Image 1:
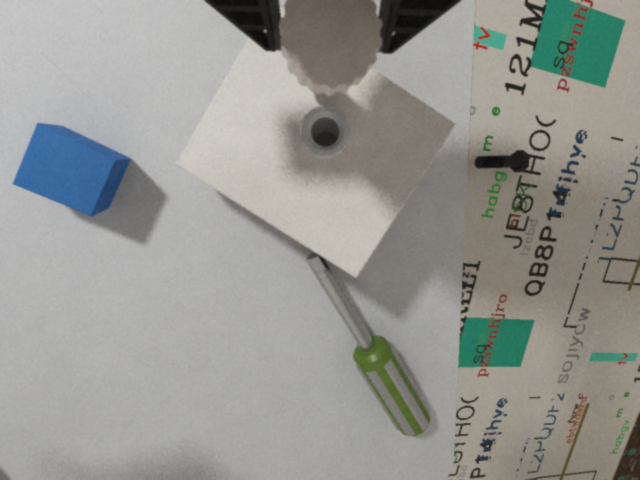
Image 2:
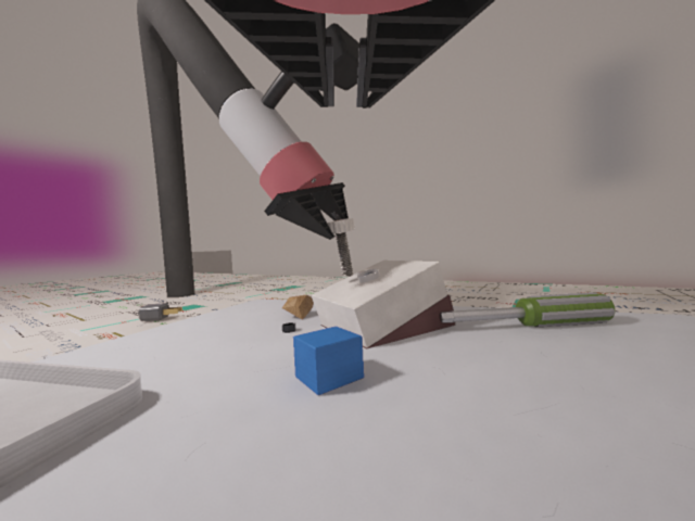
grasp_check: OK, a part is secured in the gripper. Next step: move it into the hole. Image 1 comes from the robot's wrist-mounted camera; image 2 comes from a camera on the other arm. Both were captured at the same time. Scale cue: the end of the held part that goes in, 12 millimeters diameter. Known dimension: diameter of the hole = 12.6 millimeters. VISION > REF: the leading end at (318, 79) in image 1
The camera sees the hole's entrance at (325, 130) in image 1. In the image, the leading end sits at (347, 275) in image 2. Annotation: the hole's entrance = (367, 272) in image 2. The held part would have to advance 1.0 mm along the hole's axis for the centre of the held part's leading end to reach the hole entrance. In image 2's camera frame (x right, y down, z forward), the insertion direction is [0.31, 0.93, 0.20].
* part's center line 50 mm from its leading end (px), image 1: (329, 40)
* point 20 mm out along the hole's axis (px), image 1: (324, 119)
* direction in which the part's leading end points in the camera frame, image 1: [-0.10, -0.22, 0.97]
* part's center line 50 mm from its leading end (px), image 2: (339, 226)
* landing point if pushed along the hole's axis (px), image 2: (348, 276)
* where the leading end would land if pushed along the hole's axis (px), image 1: (318, 80)
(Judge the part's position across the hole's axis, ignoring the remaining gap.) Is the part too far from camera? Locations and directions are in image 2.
Yes
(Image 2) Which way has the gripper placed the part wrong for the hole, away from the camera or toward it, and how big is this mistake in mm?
Away from the camera, 7.7 mm.
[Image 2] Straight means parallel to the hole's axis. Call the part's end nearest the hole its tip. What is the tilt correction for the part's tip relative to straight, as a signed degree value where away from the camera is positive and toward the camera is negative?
+2°
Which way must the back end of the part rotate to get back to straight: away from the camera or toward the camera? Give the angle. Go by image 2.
Toward the camera, 2°
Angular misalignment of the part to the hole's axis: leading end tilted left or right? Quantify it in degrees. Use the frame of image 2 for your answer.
left, 9°
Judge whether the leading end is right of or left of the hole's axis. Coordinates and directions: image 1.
left
